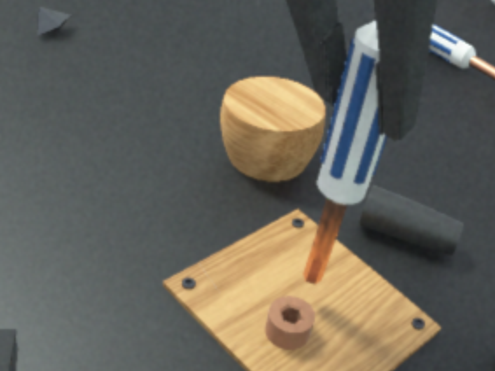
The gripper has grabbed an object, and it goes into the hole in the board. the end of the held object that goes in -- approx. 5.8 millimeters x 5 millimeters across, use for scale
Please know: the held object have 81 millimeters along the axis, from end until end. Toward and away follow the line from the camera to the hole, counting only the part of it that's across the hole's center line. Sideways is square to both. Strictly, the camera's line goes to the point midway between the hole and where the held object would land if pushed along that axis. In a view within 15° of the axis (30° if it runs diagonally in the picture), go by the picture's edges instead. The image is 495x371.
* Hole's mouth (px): (292, 314)
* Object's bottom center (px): (312, 278)
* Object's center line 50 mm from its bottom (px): (355, 140)
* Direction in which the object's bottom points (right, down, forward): [-0.03, 0.67, 0.74]
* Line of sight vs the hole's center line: 41.2 degrees
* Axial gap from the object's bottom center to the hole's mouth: 0.16 cm
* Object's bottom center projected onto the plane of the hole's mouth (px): (311, 281)
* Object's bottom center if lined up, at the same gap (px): (293, 310)

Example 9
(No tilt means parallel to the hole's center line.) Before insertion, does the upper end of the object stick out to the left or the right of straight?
right

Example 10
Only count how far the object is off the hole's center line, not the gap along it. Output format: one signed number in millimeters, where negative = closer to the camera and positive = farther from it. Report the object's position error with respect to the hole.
14.0

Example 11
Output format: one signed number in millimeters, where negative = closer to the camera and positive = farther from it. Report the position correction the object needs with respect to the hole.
-14.0
